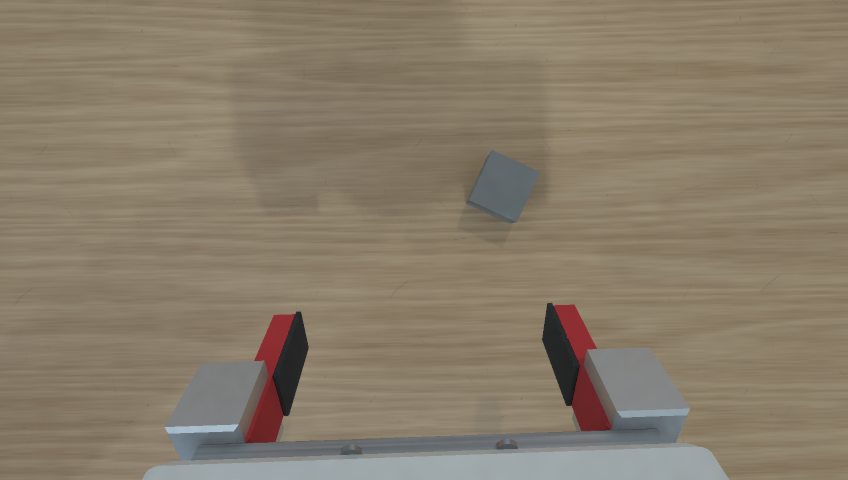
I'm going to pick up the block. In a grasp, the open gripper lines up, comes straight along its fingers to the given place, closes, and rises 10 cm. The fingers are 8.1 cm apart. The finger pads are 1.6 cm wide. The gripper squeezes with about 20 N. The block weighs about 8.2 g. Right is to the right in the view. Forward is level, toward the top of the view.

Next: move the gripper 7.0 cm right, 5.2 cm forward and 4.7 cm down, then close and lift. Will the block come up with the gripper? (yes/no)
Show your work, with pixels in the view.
Open fingertips: (489, 190) and (670, 184)
Their height above the table: 1.2 cm
Way in: a finger hits the block at (491, 209).
Answer: no

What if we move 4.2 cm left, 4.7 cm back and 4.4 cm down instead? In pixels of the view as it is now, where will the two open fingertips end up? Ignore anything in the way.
(237, 415) and (421, 408)

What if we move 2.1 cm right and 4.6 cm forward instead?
(366, 193) and (604, 185)
